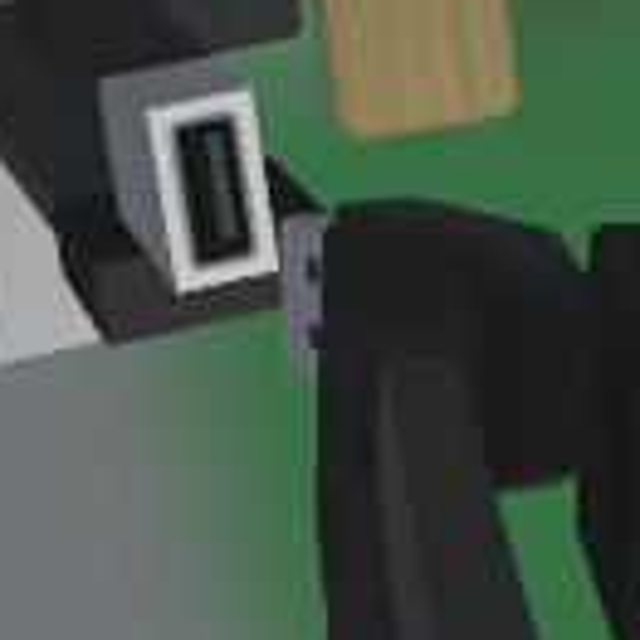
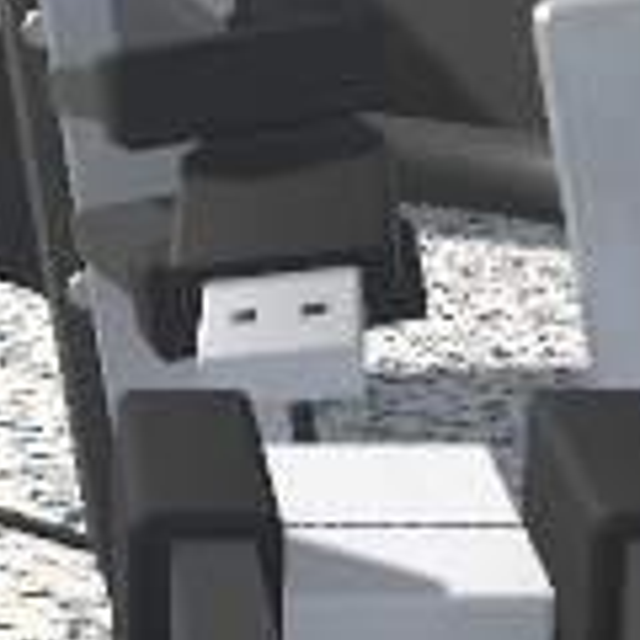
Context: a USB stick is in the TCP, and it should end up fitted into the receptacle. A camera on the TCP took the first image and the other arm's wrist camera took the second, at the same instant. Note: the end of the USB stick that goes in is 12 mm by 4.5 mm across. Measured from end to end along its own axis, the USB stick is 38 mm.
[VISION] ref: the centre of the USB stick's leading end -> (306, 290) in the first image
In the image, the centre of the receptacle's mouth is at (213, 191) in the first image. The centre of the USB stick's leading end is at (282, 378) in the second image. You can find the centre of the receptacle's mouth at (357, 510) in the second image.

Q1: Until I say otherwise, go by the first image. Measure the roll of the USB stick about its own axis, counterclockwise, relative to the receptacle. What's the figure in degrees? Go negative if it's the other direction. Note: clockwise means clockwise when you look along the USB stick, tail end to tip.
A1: -10
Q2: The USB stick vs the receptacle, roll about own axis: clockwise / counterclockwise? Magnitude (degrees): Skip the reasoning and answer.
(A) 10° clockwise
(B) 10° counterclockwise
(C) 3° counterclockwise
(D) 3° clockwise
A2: A
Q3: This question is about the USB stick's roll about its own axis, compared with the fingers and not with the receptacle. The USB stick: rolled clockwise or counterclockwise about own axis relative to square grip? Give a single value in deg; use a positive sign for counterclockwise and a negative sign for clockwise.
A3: +3
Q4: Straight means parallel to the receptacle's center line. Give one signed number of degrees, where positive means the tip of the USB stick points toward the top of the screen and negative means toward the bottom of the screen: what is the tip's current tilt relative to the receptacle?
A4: -8
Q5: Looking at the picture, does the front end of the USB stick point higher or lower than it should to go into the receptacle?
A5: lower
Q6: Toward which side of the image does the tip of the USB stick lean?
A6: Left
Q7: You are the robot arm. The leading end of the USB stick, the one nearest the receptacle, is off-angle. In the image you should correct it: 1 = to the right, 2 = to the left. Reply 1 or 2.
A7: 1
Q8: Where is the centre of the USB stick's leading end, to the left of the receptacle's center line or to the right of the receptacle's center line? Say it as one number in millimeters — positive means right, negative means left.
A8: +2.6
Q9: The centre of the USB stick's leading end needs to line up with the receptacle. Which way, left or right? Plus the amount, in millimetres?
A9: 2.6 mm left
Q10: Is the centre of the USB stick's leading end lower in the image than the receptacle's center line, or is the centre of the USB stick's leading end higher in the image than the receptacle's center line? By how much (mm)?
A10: 2.7 mm lower
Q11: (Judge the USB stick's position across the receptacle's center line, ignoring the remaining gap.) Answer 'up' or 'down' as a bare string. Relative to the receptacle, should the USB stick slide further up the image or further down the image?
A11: up
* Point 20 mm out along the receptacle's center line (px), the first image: (276, 259)
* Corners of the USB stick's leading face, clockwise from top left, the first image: (278, 217), (329, 212), (334, 362), (283, 368)
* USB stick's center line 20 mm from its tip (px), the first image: (430, 332)
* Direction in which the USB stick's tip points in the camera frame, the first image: [-0.37, 0.00, 0.93]
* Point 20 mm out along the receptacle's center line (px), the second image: (323, 404)
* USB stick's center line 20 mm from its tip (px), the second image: (286, 247)
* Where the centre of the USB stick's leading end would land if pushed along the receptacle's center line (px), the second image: (311, 481)
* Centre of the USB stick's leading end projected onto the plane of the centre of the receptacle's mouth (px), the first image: (242, 219)
